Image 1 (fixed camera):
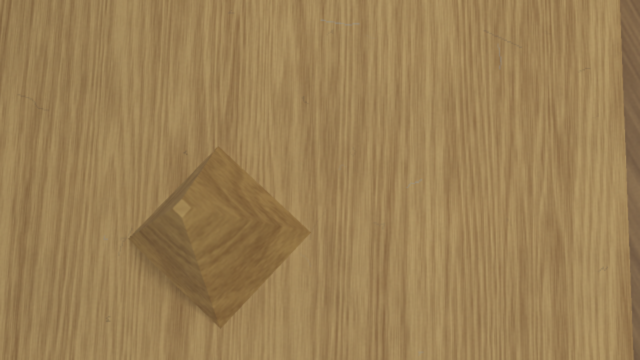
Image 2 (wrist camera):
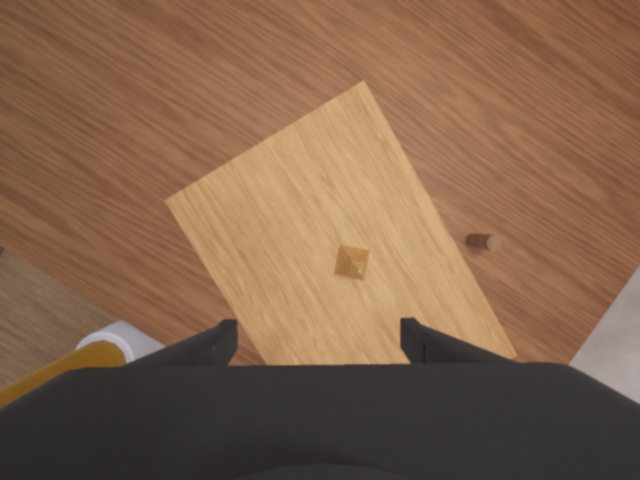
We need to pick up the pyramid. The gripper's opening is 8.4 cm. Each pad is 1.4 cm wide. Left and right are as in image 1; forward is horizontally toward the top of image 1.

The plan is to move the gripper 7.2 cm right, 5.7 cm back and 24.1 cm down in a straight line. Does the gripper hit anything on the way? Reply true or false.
true
